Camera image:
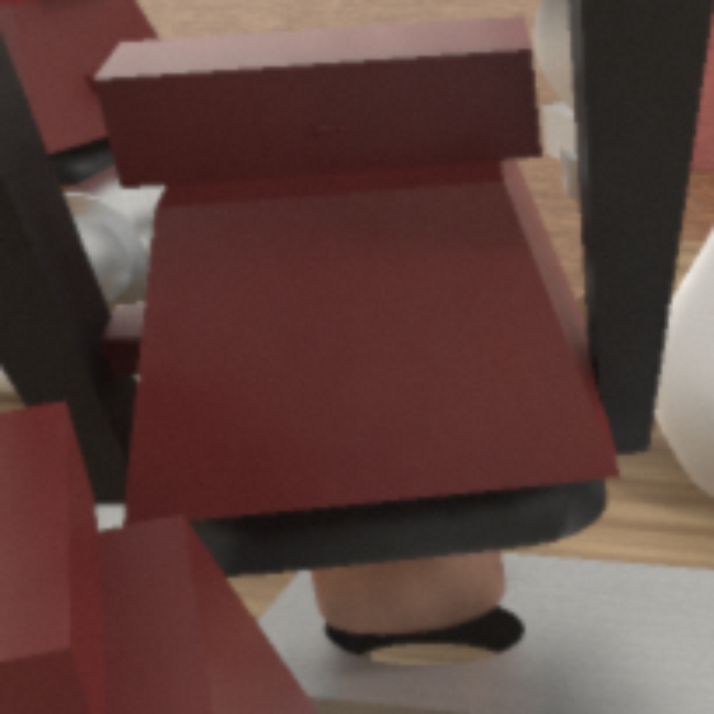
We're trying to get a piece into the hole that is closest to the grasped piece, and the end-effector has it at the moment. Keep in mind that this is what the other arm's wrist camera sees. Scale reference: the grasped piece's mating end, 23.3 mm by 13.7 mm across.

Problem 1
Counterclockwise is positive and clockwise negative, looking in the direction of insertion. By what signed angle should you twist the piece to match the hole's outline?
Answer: -21.1°
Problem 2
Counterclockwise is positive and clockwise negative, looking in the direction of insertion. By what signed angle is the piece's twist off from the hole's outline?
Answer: +21.1°
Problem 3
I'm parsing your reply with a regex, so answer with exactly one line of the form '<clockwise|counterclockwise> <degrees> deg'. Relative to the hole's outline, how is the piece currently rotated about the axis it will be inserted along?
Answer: counterclockwise 21.1 deg
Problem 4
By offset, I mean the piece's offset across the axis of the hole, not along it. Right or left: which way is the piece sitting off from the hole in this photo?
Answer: left
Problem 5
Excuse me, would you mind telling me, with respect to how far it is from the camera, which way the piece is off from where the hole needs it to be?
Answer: Too far from the camera
